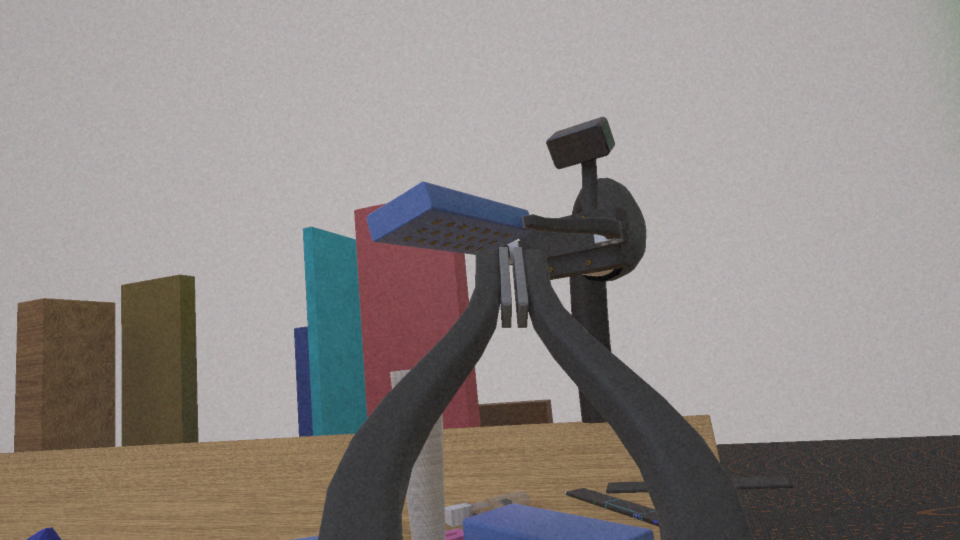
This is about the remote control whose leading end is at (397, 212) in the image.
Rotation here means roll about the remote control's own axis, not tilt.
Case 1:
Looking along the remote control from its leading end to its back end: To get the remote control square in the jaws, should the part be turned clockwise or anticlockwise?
clockwise
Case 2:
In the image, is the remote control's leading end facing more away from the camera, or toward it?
toward
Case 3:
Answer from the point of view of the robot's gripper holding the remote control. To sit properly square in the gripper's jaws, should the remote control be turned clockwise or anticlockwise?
anticlockwise
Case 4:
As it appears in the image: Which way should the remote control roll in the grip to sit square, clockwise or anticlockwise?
clockwise
